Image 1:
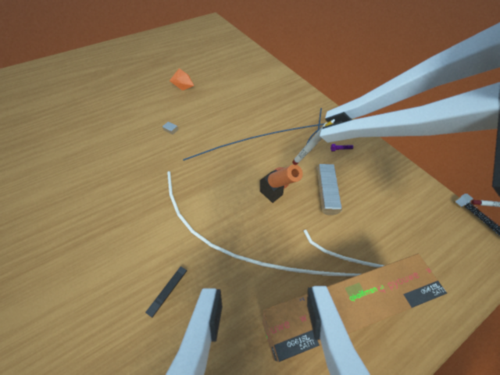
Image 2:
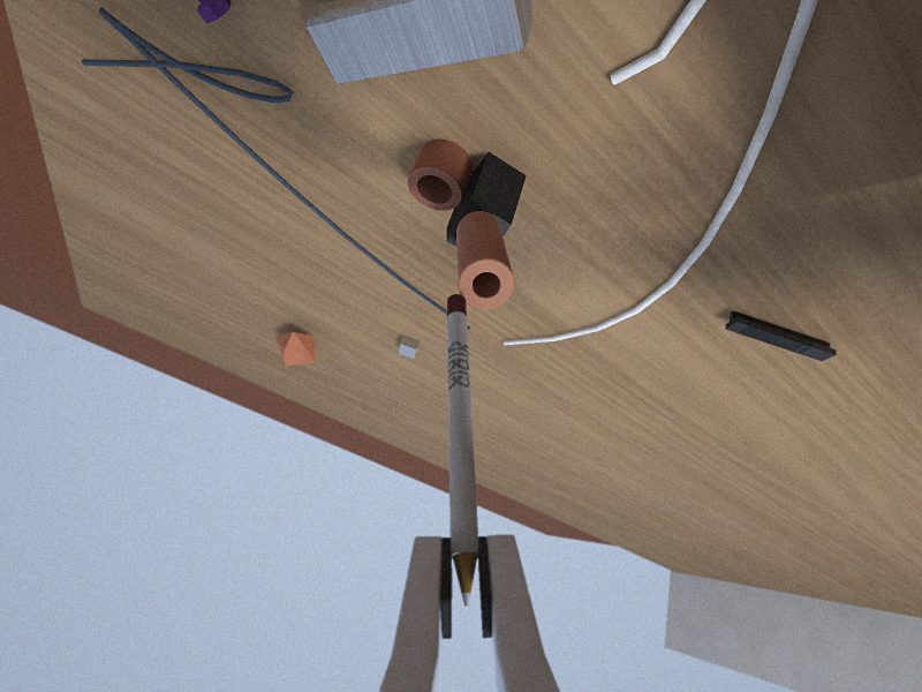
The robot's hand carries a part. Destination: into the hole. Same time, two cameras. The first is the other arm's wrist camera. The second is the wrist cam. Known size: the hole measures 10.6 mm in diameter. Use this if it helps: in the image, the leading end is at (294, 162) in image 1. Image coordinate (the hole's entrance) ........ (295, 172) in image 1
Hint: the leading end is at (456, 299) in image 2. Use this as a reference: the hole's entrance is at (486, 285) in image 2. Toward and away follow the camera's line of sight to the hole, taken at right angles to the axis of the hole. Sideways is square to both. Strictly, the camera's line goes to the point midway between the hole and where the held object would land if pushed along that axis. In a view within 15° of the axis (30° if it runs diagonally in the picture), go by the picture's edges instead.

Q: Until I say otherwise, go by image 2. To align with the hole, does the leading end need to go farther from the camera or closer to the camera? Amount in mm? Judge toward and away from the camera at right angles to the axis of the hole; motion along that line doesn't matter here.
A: closer, 4.4 mm
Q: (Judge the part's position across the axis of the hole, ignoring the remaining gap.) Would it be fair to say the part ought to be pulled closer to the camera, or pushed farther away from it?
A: pulled
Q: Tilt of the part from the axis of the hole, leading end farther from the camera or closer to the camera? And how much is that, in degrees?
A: closer, 14.2°
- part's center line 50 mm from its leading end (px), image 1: (309, 146)
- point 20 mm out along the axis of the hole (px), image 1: (304, 169)
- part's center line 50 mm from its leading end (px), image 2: (460, 407)
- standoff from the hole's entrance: 0.8 mm
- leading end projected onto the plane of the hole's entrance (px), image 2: (456, 298)
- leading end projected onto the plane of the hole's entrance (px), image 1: (294, 162)
